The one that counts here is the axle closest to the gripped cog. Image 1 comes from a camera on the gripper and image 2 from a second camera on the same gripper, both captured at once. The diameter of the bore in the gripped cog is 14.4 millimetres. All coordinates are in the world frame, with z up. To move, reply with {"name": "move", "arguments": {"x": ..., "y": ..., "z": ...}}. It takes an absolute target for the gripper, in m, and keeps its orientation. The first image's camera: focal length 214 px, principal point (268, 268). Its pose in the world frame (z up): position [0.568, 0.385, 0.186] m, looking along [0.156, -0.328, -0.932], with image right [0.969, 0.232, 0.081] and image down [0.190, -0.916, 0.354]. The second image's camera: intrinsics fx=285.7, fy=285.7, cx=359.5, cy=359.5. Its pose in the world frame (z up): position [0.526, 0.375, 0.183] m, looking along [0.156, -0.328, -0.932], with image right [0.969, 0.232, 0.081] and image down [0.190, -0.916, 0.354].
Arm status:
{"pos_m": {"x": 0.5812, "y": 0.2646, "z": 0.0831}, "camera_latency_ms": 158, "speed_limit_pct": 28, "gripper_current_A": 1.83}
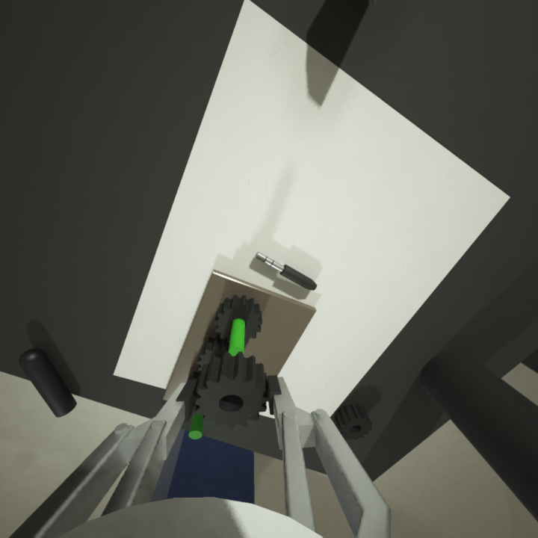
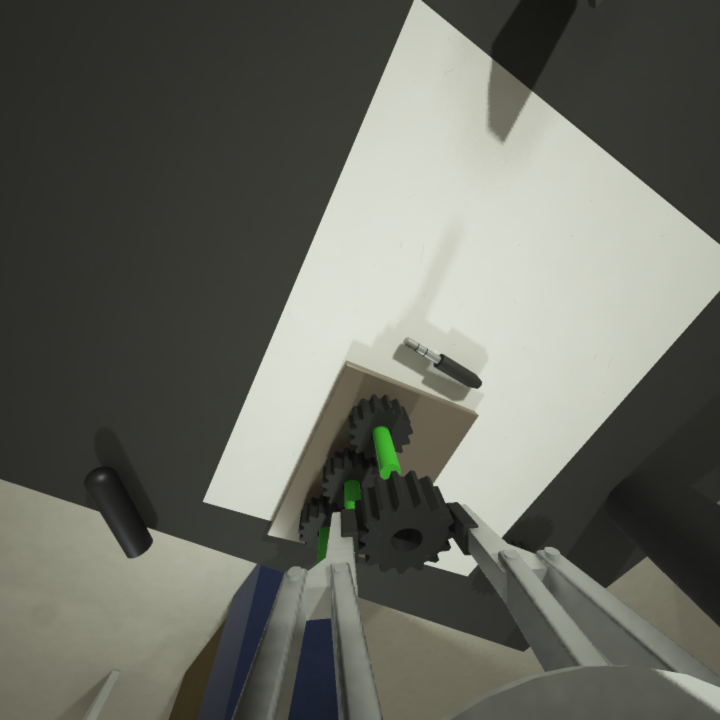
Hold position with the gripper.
{"name": "move", "arguments": {"x": 0.5812, "y": 0.2646, "z": 0.0831}}
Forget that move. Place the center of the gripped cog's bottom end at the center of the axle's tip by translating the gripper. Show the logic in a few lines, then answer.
Now at {"x": 0.5812, "y": 0.2646, "z": 0.0831}
Move by {"x": 0.0003, "y": 0.0002, "z": -0.0227}
x: 0.5812 + 0.0003 = 0.5815
y: 0.2646 + 0.0002 = 0.2648
z: 0.0831 - 0.0227 = 0.0604
Final answer: {"name": "move", "arguments": {"x": 0.5815, "y": 0.2648, "z": 0.0604}}
